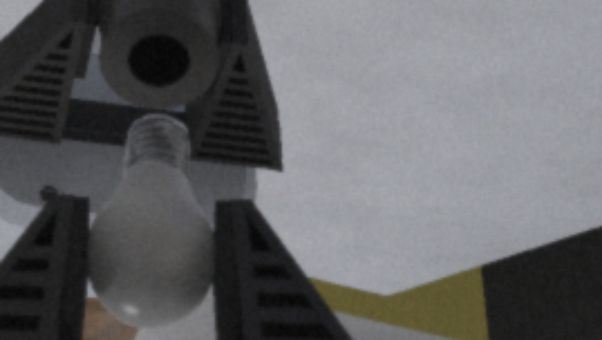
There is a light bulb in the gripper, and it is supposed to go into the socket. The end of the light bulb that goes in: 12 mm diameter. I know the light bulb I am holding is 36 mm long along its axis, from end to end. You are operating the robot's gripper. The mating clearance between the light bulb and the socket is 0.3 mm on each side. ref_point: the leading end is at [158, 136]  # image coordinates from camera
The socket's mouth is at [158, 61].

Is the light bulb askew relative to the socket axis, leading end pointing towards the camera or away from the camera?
towards
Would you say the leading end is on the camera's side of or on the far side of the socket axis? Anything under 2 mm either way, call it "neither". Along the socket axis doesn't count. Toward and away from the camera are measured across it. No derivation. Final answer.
far side
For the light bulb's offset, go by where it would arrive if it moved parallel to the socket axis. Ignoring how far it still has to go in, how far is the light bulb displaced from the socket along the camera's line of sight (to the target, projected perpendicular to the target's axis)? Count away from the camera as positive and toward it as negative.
+5.7 mm
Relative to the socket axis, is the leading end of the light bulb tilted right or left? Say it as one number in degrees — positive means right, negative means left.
2
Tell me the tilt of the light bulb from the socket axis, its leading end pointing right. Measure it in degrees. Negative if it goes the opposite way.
2
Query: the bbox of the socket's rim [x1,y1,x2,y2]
[127, 34, 189, 86]
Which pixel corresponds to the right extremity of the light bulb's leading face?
[189, 138]
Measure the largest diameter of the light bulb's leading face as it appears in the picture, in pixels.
61
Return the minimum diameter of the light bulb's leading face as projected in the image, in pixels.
46
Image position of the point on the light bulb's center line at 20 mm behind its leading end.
[152, 226]
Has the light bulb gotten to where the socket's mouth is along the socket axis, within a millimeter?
no
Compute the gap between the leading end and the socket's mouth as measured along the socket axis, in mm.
15.5
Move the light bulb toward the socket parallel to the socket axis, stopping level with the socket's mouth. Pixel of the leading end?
[159, 84]
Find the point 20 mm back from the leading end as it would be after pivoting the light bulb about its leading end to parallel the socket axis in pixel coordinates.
[157, 220]
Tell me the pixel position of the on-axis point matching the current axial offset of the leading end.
[158, 111]
